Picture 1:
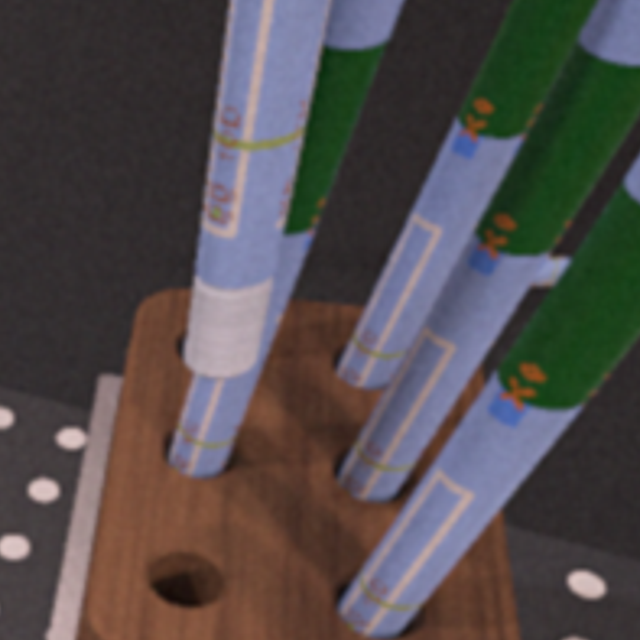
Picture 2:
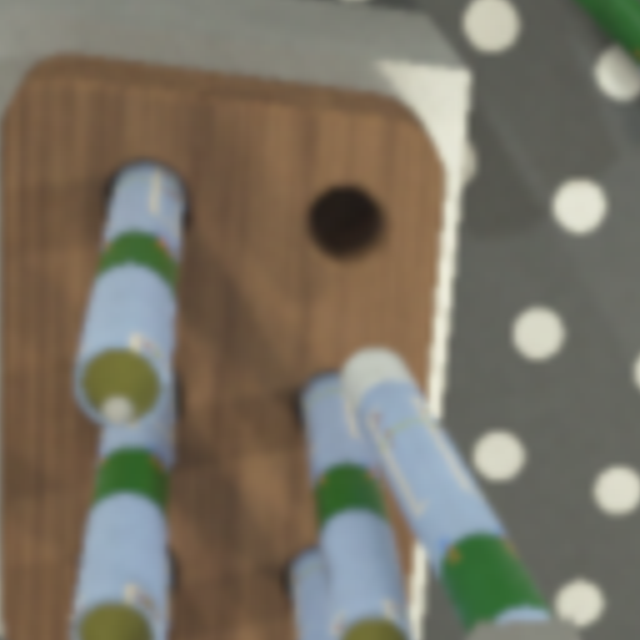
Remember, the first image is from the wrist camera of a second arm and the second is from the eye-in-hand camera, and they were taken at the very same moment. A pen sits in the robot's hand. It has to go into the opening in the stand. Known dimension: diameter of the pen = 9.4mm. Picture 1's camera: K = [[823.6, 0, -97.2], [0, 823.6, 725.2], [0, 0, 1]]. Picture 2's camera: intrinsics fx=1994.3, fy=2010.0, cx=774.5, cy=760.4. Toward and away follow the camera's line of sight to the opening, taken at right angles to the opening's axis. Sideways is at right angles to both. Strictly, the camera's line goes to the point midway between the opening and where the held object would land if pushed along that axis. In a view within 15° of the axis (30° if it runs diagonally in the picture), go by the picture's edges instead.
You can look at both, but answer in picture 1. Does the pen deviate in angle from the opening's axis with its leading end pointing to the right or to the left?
Right
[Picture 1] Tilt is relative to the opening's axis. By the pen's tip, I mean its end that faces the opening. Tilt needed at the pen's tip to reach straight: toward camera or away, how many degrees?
Away, 2.6°
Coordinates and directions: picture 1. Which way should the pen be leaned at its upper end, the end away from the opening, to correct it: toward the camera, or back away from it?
Toward the camera
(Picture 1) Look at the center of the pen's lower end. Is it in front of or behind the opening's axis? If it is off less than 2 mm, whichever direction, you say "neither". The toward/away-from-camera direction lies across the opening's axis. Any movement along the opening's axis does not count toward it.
Behind
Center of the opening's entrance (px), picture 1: [187, 575]
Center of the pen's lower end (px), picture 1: [219, 363]
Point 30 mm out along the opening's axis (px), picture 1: [249, 419]
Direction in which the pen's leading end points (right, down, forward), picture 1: [0.16, 0.57, 0.81]
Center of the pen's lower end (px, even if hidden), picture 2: [373, 378]
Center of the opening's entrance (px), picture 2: [346, 226]
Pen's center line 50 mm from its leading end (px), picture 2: [454, 524]
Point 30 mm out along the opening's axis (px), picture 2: [358, 273]
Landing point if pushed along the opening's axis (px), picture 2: [361, 331]
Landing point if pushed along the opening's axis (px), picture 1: [173, 501]
